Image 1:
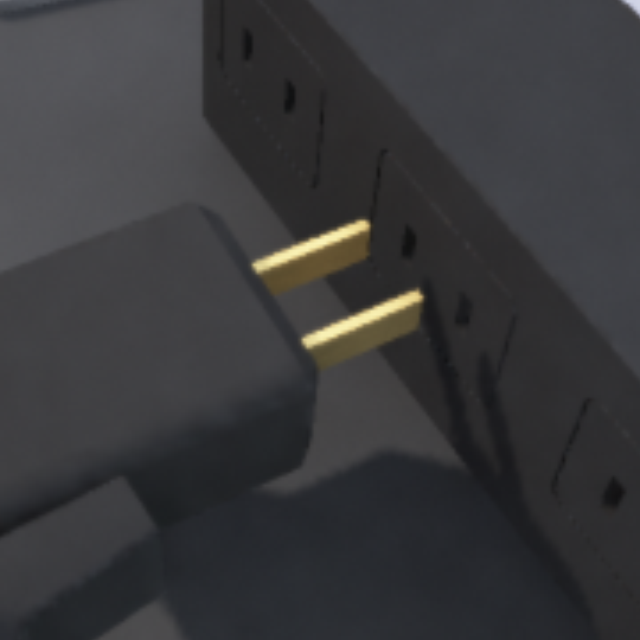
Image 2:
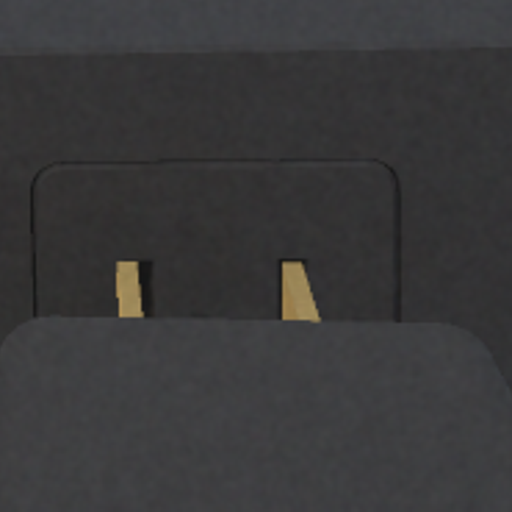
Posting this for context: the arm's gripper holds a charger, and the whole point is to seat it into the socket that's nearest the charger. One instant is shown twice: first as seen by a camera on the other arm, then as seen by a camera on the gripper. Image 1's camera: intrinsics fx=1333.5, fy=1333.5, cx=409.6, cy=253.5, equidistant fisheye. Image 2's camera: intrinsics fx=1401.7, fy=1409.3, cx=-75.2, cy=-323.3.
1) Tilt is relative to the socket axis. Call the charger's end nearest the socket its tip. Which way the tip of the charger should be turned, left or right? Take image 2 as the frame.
It should be turned to the left.
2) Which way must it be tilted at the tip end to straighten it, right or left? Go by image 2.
left
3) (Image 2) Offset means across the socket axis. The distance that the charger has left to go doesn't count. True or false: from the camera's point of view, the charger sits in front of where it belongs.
True
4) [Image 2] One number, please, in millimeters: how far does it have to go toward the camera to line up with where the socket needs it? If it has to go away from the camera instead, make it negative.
-4.1 mm
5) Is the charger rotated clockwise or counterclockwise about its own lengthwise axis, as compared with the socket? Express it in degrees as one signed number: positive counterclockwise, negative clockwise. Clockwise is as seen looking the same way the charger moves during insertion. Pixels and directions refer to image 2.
0
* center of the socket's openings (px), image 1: [435, 280]
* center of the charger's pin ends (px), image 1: [393, 272]
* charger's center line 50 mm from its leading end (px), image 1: [25, 424]
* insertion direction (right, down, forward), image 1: [0.83, -0.37, 0.42]
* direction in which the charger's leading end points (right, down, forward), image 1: [0.85, -0.35, 0.40]
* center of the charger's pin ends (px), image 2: [209, 297]
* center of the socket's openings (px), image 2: [216, 300]
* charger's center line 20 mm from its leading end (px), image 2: [241, 468]
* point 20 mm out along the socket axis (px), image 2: [259, 460]
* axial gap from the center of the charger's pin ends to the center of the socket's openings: 6.2 mm
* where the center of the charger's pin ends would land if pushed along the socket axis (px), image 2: [198, 256]
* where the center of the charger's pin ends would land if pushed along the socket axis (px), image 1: [433, 254]
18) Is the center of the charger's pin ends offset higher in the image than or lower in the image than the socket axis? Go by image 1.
higher
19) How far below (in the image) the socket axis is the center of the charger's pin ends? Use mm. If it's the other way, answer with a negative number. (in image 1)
-3.2
